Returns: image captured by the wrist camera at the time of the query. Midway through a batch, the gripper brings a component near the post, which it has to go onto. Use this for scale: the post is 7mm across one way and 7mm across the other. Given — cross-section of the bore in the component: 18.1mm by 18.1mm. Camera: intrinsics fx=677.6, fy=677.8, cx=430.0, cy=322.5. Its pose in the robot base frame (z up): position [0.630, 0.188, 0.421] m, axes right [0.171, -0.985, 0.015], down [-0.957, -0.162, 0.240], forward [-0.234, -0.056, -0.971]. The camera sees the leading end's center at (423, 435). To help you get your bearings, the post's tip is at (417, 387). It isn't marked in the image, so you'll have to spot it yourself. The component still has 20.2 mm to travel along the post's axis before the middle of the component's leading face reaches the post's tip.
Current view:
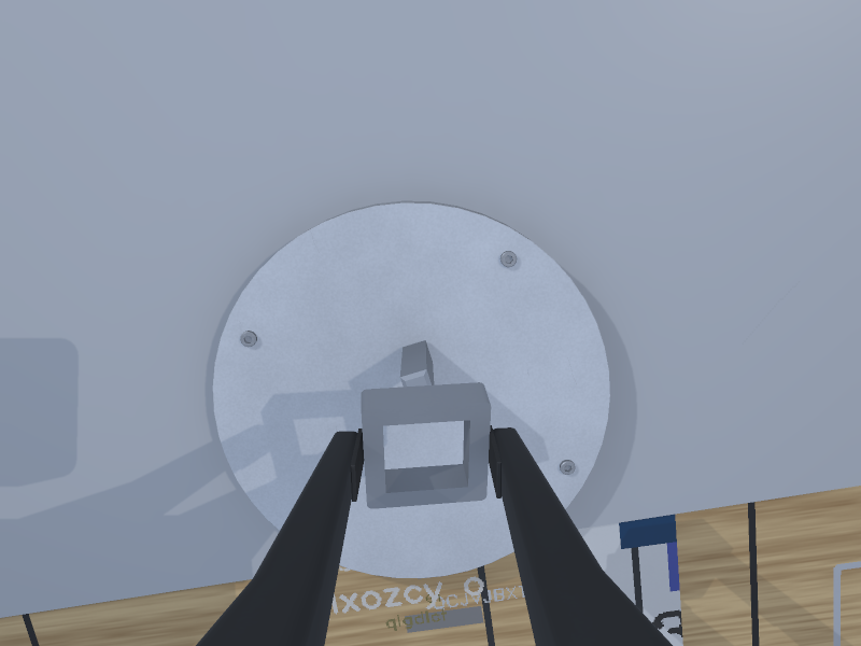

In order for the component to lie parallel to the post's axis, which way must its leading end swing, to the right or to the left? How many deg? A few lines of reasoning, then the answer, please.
Leading end at (423, 435)
10 mm back along its center line: (428, 464)
If it were straight, that would be at (423, 454)
The difference has a component of 4.4 px to the right
At about 4.78 px/mm, that's 4.4 / 4.78 = 0.9 mm
Its back end leans asin(0.9 / 10) = 5° that way, so its leading end points to the left
Answer: Right, 5 degrees

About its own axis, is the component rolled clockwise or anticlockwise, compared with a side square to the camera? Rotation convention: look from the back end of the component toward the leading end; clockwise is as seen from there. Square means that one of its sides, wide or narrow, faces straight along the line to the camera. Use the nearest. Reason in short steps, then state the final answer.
Across its leading end, its midline runs from (363, 439) to (482, 431)
Square to the camera, that would run from (364, 444) to (482, 425)
So it's rolled about 7° clockwise
Answer: Clockwise

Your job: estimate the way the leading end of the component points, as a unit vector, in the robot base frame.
[0.23, 0.13, -0.96]

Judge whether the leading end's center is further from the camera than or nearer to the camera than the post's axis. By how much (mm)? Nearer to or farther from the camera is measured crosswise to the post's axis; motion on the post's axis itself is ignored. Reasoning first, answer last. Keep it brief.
Leading end at (423, 435), post at (417, 387)
Gap along the axis ≈ 20.2 mm
Pushed straight on, it lands at (423, 402)
Its miss has a component of 15.7 px further from the camera
Scale that way ≈ 3.77 px/mm
Offset = 15.7 / 3.77 = 4.2 mm
Answer: Further, 4.2 mm

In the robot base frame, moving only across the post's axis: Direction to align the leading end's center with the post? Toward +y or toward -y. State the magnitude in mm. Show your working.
Move to the right ≈ -1.4 mm, along [0.17, -0.99, 0.00]
Move further from the camera ≈ -4.2 mm, along [-0.99, -0.17, 0.00]
y: -1.4 × -0.99 + -4.2 × -0.17 = 2.1 mm
Answer: +y, 2.1 mm

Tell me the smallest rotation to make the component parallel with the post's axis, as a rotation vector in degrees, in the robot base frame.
[-8, 13, 0]

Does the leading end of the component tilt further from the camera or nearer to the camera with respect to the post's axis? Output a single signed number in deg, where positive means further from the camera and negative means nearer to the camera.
-14

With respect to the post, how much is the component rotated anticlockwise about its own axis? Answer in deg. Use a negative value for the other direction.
-16

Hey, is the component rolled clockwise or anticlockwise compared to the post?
Clockwise

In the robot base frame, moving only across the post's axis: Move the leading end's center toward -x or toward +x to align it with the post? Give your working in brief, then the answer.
Move to the right ≈ -1.4 mm, along [0.17, -0.99, 0.00]
Move further from the camera ≈ -4.2 mm, along [-0.99, -0.17, 0.00]
x: -1.4 × 0.17 + -4.2 × -0.99 = 3.9 mm
Answer: +x

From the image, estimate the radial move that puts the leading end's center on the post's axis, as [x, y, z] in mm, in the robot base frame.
[3.9, 2.1, 0.0]
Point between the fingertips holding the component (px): (425, 442)
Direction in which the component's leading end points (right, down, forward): [-0.11, -0.47, 0.88]
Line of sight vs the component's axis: 38 degrees
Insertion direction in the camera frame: [-0.02, -0.24, 0.97]
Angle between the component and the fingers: 15 degrees
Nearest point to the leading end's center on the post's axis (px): (417, 417)
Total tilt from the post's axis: 15 degrees
